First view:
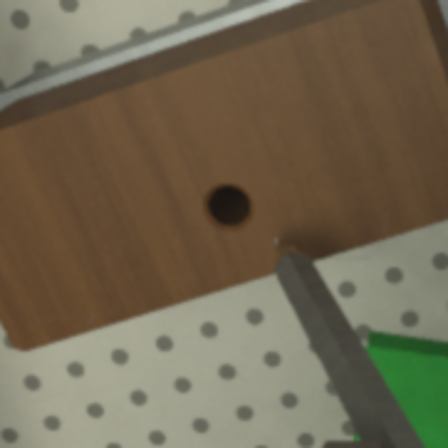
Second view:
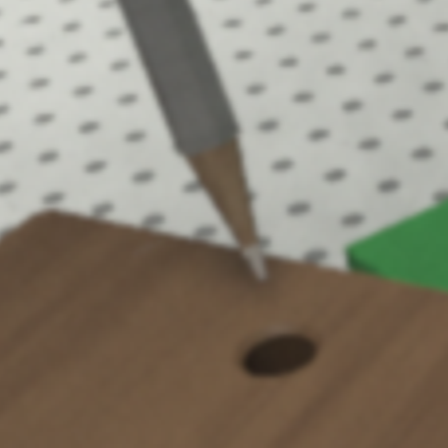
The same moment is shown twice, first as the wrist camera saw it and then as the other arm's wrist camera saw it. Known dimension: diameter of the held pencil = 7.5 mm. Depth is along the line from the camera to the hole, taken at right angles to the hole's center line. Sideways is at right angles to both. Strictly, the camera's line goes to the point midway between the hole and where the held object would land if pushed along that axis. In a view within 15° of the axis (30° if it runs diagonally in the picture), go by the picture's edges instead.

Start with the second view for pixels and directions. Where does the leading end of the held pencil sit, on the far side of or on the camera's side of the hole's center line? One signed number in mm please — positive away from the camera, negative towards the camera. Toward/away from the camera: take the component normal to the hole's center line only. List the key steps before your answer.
The second view: leading end at (262, 278), hole at (278, 349)
The first view: leading end at (276, 238), hole at (228, 207)
Let g be the gap along the axis, d the offset away from the second view's camera, and s the offset to the right in the second view
s ≈ 0.0 mm
In the second view it looks 8.1 mm out along the axis: 0.82 g + 0.57 d = 8.1
In the first view it looks 10.5 mm across the axis (right is positive): 1.0 d + 0.06 s = 10.5
Solving: g = 2.6 mm, d = 10.5 mm
Final answer: 10.5

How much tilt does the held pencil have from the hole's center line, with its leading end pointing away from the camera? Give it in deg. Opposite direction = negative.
-18
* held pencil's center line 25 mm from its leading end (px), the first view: (305, 289)
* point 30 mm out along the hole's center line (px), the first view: (191, 267)
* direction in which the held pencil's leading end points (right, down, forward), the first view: [-0.31, -0.32, 0.89]
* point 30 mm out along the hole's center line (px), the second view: (227, 106)
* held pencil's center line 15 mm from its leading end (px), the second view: (214, 155)
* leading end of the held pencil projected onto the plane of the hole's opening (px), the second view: (266, 296)
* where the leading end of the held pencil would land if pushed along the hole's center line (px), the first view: (279, 233)
